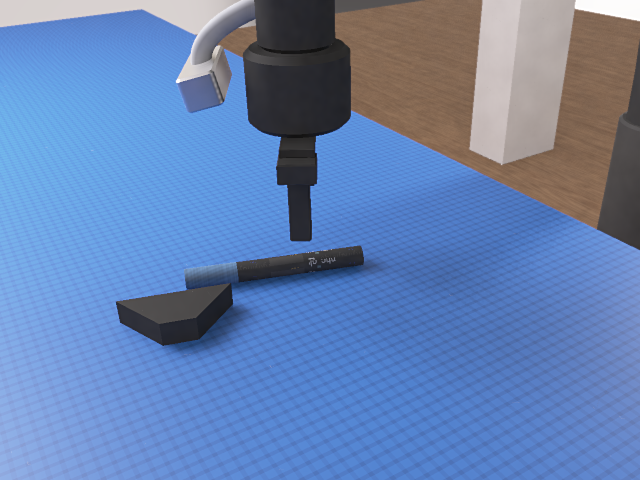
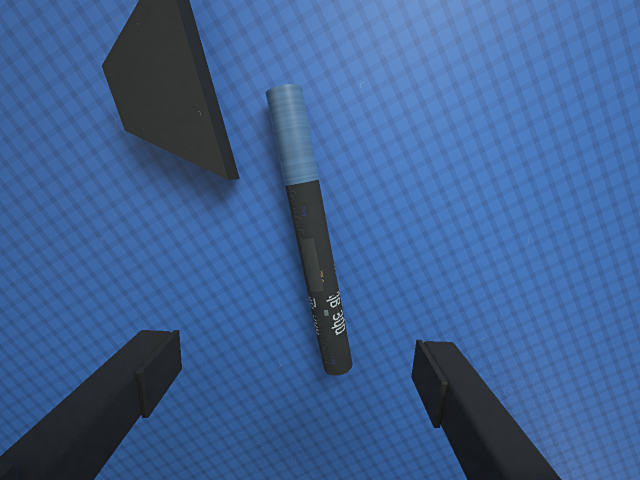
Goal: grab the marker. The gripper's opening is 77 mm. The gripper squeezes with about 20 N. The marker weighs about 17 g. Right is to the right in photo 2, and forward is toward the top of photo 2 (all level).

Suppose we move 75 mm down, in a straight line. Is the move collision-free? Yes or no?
No
